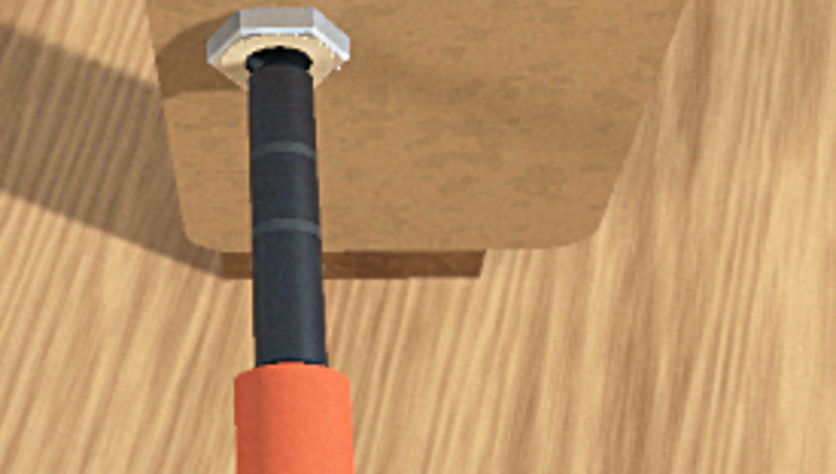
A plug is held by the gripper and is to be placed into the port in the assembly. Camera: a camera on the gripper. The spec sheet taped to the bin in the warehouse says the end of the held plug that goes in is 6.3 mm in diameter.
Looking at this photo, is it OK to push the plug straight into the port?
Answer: Yes. It's lined up and straight, so slide it straight in.
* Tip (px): [279, 72]
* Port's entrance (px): [278, 62]
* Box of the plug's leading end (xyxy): [257, 61, 302, 83]
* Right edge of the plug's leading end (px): [302, 71]
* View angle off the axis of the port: 60.7°
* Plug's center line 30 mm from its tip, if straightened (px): [291, 382]
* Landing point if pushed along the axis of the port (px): [279, 62]
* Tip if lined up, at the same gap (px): [278, 72]
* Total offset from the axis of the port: 0.1 mm
